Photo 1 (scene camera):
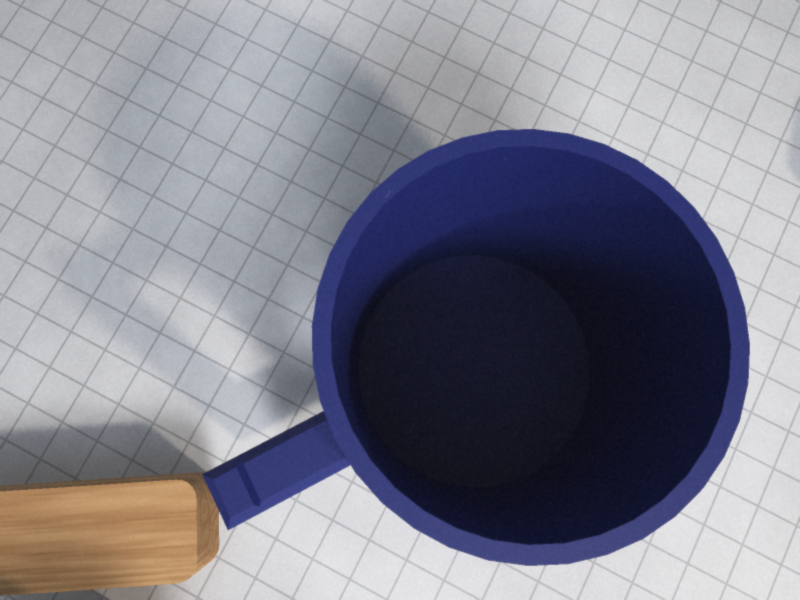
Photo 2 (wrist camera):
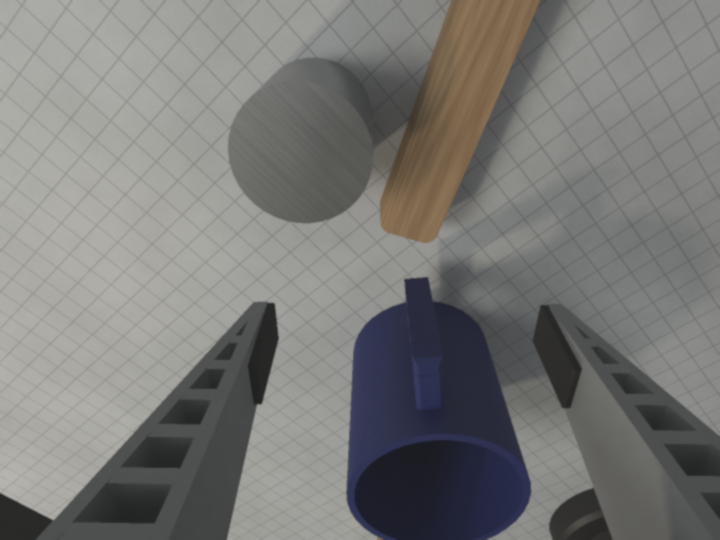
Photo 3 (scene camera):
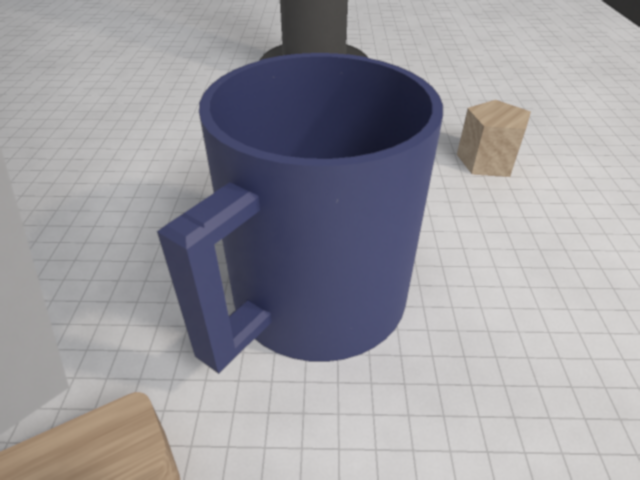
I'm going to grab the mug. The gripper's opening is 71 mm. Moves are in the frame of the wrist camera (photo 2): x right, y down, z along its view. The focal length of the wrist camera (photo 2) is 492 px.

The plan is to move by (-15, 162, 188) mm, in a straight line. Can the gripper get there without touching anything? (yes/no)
no

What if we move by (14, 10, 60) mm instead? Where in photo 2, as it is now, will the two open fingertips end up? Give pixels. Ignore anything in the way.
(336, 330) and (516, 332)

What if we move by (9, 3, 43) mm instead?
(322, 315) and (518, 316)

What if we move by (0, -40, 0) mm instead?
(277, 175) and (535, 175)

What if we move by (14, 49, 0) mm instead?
(327, 496) and (586, 501)

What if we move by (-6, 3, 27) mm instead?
(273, 321) and (488, 323)

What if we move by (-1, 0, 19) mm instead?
(283, 314) and (509, 316)

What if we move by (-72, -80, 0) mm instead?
(16, 30) and (272, 29)

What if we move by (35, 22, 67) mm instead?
(390, 356) and (564, 358)
